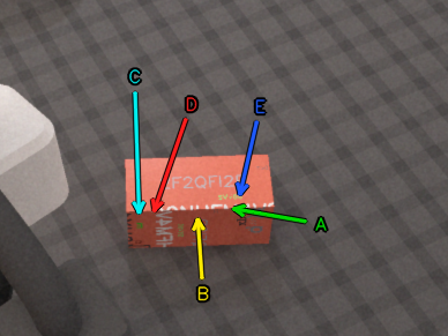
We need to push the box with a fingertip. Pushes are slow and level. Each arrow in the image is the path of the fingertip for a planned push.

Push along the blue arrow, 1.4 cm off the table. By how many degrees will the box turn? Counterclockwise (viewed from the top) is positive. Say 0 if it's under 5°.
-27

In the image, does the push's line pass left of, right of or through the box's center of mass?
Right of it

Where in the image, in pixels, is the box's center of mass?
(197, 201)

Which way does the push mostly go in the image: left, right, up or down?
down

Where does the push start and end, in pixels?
From (256, 122) to (240, 193)
